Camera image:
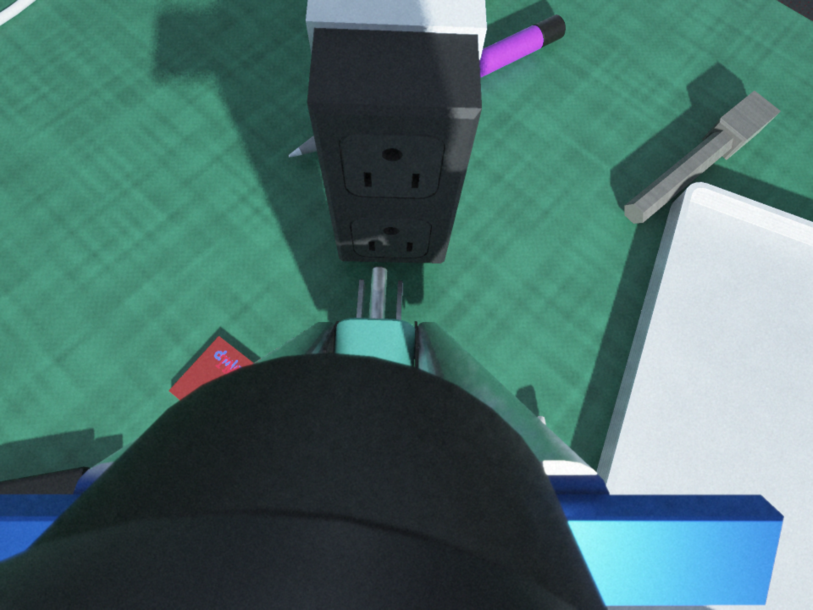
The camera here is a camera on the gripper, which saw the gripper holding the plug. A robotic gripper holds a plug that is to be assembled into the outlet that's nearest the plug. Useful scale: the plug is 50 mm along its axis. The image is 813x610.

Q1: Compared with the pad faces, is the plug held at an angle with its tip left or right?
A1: Right

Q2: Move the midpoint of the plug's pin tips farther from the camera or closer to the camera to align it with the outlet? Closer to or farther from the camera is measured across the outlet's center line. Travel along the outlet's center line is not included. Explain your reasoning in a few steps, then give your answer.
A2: Tip at [380, 276], outlet at [390, 239]
Gap along the axis ≈ 12.3 mm
Pushed straight in, it lands at [381, 242]
Its miss has a component of 3.5 px farther from the camera
Scale that way ≈ 1.39 px/mm
Offset = 3.5 / 1.39 = 2.5 mm
=> Closer

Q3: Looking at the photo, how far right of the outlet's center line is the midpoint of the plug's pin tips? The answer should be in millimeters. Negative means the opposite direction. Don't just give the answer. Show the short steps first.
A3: Tip at [380, 276], outlet at [390, 239]
Gap along the axis ≈ 12.3 mm
Pushed straight in, it lands at [381, 242]
Its miss has a component of 9.1 px left
Scale that way ≈ 3.02 px/mm
Offset = 9.1 / 3.02 = 3.0 mm
=> -3.0
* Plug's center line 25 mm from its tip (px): [376, 350]
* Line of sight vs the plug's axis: 65°
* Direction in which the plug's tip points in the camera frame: [0.03, -0.93, 0.37]
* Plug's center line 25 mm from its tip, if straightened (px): [378, 351]
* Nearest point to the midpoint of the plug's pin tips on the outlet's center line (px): [390, 274]
